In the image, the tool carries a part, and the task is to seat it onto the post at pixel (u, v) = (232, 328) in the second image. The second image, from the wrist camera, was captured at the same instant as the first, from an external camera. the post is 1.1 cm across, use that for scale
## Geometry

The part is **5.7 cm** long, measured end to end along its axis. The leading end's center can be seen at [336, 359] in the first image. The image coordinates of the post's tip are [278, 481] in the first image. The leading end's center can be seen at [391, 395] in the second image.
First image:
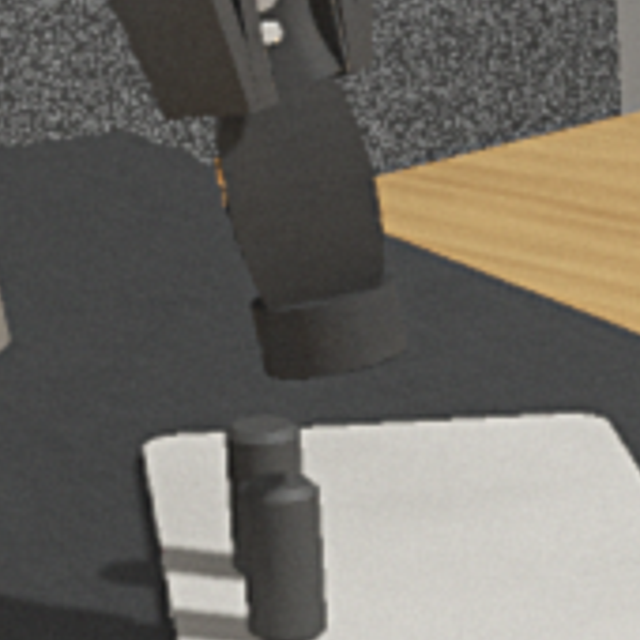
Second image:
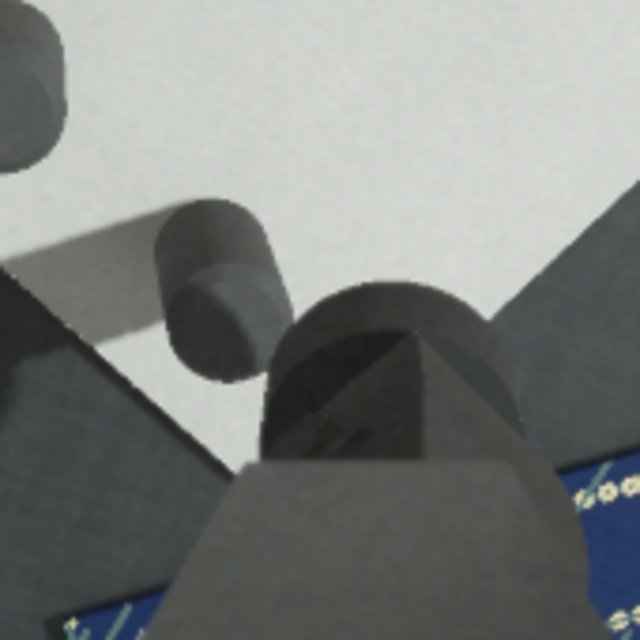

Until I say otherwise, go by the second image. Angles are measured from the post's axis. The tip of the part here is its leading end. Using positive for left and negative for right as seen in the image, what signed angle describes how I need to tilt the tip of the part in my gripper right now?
10°
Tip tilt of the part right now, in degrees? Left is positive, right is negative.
-10°
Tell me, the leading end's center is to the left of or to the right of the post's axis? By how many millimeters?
right, 10 mm
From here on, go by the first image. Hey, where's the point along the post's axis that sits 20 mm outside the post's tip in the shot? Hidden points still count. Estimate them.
[270, 338]
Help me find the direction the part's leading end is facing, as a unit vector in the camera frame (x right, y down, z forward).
[0.22, 0.97, 0.03]
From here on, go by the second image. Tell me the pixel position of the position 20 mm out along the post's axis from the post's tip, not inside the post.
[256, 419]
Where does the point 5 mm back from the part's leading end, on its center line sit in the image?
[391, 424]
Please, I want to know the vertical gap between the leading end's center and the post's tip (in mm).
18 mm
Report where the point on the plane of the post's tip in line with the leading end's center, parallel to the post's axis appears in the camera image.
[354, 314]
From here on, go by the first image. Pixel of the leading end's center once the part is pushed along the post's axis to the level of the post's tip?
[344, 493]
